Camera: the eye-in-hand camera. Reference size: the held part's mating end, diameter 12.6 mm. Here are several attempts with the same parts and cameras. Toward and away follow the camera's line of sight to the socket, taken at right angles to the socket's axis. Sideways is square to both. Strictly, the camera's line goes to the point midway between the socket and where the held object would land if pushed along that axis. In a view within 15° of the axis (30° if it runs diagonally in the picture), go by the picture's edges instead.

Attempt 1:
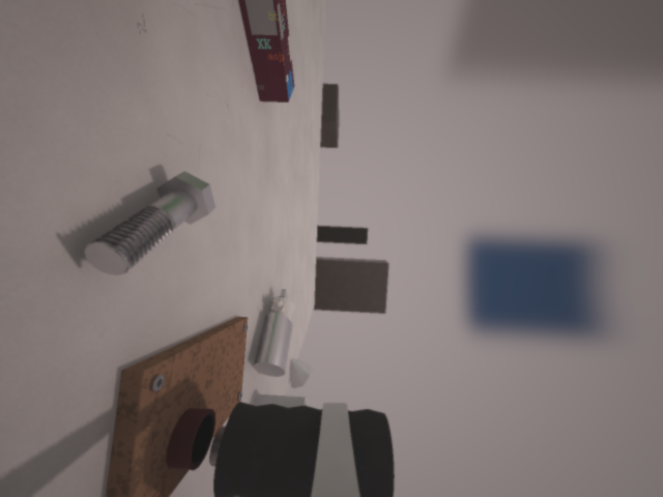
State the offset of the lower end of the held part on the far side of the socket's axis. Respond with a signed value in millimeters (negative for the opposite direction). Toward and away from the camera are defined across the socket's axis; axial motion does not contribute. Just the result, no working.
+8.0
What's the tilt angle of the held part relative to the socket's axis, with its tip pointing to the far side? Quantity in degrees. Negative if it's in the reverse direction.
-1.5
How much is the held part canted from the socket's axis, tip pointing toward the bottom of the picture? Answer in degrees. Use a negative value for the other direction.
+0.5
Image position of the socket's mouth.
(203, 437)
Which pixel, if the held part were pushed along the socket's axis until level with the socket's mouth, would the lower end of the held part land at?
(209, 444)

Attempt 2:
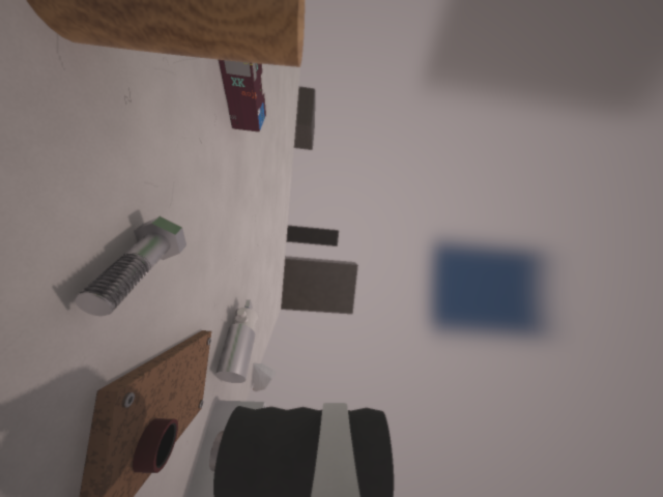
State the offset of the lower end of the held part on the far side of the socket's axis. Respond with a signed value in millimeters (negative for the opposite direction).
-13.8
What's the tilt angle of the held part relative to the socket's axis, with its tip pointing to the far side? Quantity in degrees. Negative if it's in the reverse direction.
+6.8
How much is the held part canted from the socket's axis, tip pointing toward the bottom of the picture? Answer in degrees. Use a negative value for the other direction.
+0.3
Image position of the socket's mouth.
(166, 444)
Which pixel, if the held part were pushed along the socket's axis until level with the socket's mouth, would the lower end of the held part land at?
(151, 449)

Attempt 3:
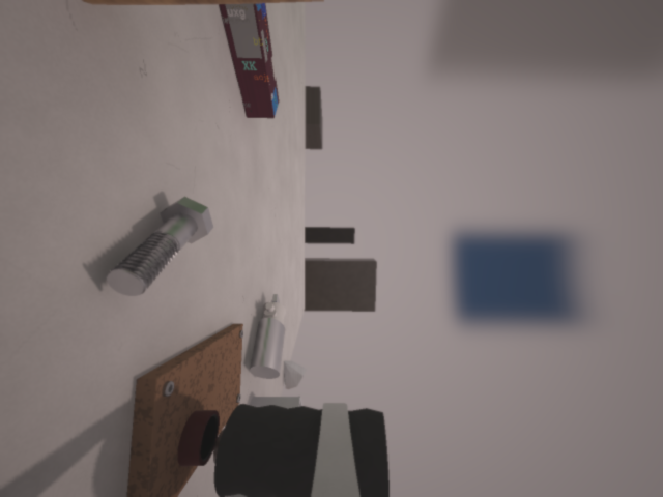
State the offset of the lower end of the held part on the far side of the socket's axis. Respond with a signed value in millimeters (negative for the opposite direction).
+2.4
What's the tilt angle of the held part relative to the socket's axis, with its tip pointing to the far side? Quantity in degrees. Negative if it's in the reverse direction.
+7.1
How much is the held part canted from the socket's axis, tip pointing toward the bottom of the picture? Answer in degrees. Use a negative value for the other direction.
-2.6
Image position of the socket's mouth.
(210, 436)
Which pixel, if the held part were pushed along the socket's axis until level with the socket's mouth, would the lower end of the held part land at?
(210, 445)

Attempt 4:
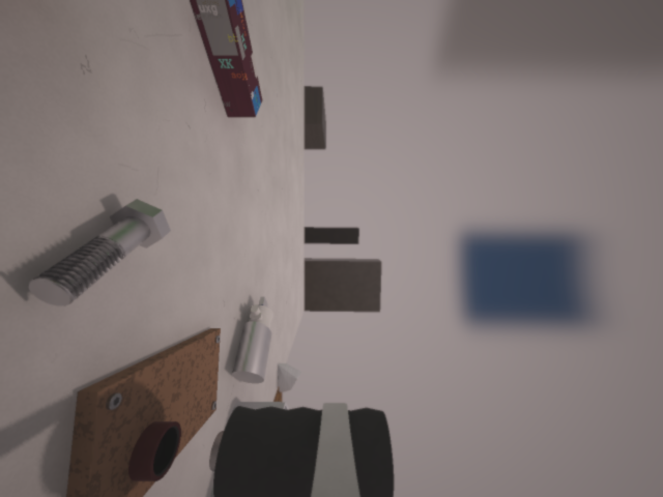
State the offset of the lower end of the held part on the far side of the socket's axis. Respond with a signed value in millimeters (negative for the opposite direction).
0.0
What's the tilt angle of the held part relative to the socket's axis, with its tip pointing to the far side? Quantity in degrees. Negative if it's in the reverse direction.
0.0
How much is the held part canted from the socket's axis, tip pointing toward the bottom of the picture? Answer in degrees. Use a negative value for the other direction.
0.0
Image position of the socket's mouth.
(167, 449)
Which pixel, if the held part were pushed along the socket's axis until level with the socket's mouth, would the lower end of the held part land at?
(167, 449)

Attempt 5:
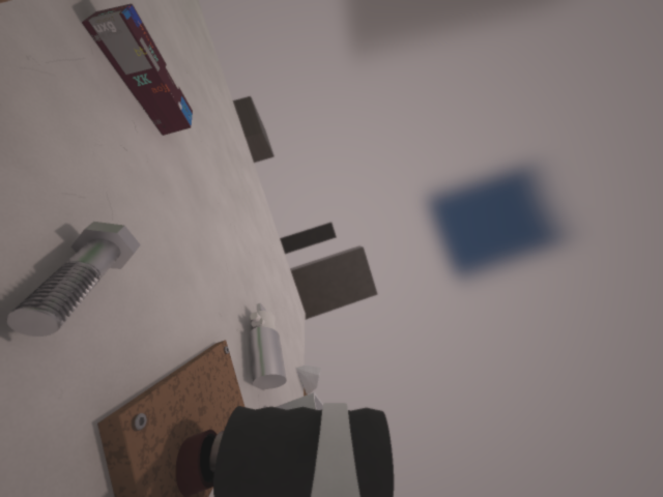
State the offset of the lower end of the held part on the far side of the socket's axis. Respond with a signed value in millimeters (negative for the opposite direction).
+0.8
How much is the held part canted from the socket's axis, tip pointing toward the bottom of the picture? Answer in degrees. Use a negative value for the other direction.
-18.3
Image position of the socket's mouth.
(210, 457)
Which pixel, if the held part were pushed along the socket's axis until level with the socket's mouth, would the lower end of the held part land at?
(211, 452)

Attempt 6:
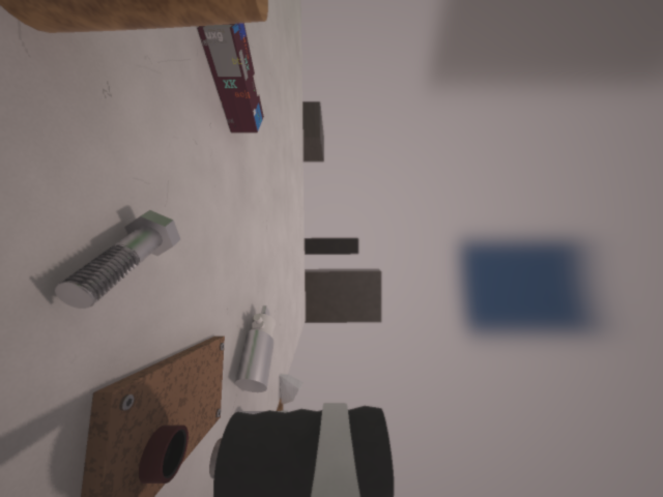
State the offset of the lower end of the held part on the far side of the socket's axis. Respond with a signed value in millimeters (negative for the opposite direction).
-2.3
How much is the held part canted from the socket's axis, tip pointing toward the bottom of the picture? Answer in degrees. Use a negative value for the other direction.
+1.9
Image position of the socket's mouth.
(175, 452)
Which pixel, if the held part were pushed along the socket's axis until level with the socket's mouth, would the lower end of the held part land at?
(171, 457)

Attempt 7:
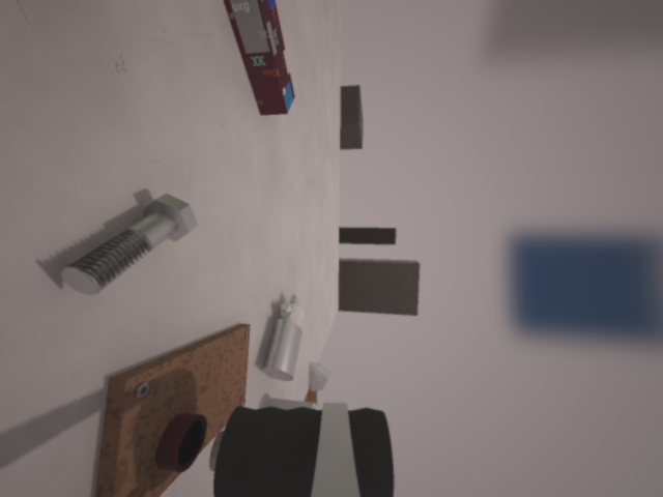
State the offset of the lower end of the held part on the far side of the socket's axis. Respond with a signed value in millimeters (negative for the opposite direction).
+2.0
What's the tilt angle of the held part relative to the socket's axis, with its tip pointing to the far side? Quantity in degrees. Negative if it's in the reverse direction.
-5.7
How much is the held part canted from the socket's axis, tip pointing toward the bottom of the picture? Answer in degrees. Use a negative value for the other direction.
+5.9
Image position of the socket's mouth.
(192, 442)
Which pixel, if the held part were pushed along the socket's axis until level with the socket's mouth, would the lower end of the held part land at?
(193, 446)

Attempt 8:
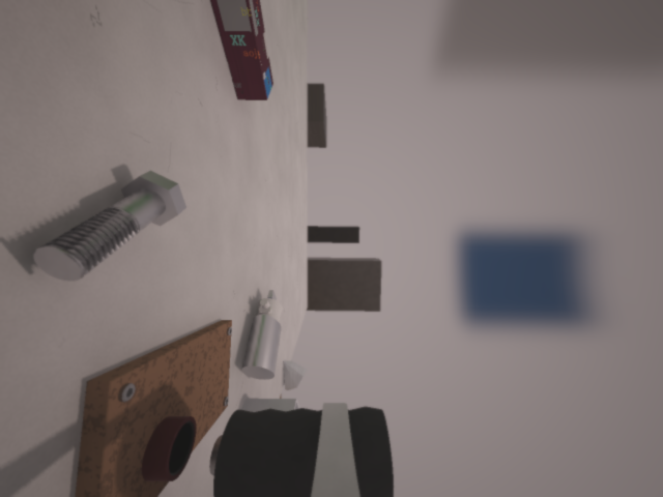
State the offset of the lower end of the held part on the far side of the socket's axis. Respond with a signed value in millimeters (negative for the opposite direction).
+13.0
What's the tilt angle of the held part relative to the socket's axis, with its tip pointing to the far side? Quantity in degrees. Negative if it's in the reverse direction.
+1.9
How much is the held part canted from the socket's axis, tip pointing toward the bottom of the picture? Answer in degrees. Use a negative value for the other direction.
+1.4
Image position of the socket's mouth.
(182, 446)
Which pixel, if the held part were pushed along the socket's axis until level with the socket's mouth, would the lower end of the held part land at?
(195, 454)
